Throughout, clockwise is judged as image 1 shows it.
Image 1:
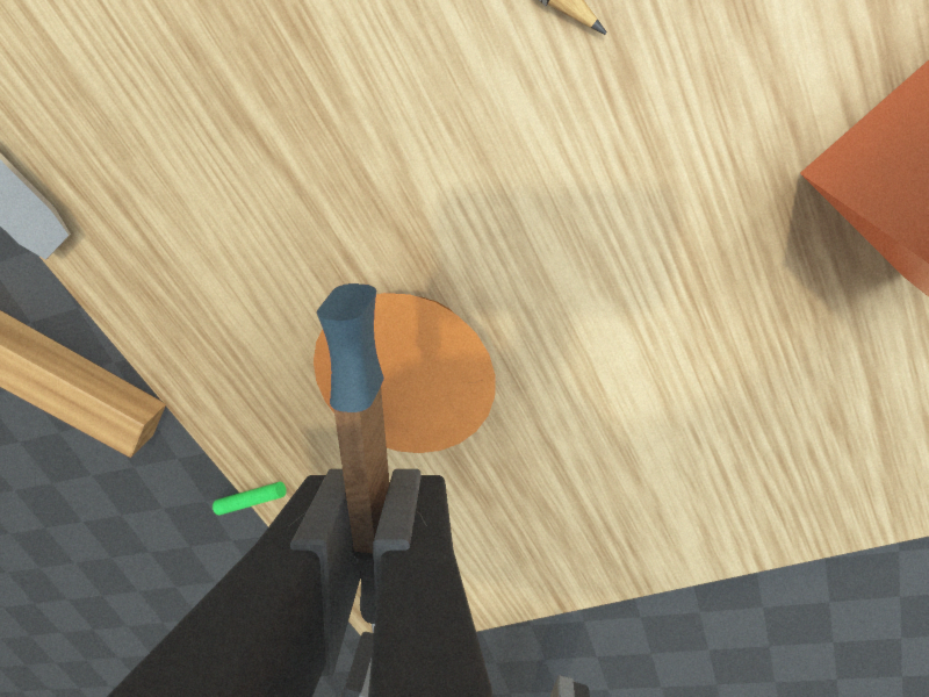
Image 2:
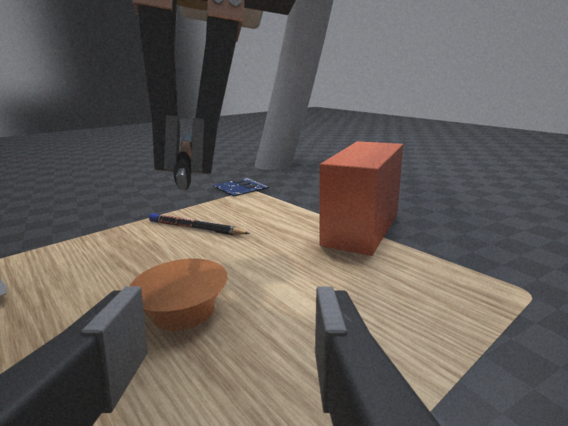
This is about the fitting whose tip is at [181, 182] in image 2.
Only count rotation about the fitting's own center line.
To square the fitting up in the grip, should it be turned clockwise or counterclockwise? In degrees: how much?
Counterclockwise, 9 deg

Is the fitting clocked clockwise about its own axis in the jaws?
Yes
